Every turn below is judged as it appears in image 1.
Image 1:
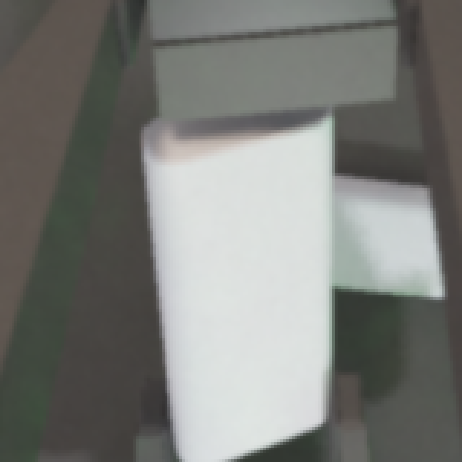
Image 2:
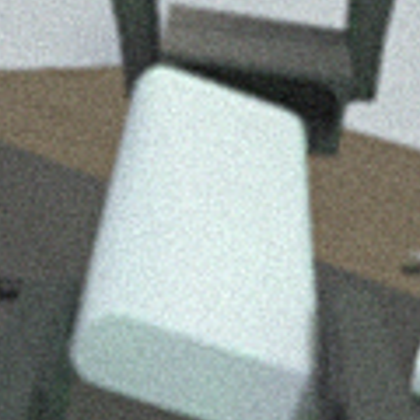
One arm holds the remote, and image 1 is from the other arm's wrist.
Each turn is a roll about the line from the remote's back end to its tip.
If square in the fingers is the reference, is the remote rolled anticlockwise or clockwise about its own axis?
anticlockwise
